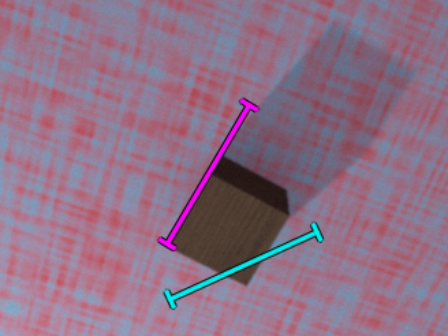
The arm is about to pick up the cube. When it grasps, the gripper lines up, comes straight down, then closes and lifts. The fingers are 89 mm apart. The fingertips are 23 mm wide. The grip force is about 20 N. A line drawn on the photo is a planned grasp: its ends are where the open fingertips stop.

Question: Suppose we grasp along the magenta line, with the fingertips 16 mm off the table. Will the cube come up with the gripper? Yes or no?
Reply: Yes
